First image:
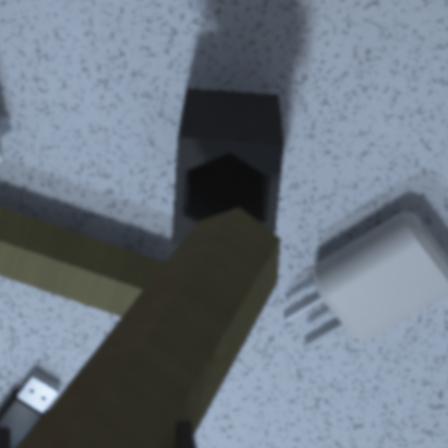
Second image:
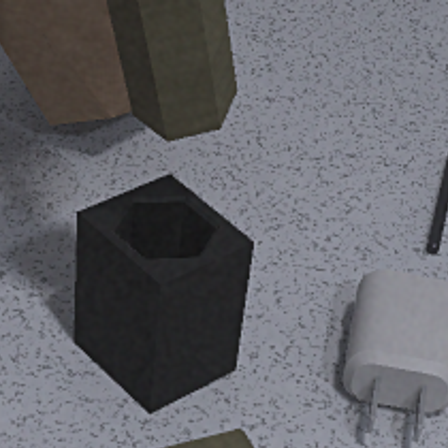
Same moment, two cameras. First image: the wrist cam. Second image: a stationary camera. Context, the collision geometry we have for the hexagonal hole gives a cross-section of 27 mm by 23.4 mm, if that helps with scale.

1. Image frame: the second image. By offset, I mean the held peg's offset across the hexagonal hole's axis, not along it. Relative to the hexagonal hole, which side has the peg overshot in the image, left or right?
Right
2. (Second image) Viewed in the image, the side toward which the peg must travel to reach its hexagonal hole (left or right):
Left
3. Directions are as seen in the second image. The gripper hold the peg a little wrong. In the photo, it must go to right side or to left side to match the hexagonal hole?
Left side
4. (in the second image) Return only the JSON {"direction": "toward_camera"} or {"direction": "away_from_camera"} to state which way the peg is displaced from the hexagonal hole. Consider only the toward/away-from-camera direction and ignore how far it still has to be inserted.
{"direction": "away_from_camera"}
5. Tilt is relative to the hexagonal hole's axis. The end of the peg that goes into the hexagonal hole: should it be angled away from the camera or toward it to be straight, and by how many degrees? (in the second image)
Toward the camera, 12°
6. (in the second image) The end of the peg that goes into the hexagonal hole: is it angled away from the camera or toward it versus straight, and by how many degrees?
Away from the camera, 12°
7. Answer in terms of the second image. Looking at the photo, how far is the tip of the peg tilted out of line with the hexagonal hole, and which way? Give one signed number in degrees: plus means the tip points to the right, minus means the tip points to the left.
12°
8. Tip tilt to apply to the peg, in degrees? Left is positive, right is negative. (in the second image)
+12°
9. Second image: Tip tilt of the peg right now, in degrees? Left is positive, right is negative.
-12°
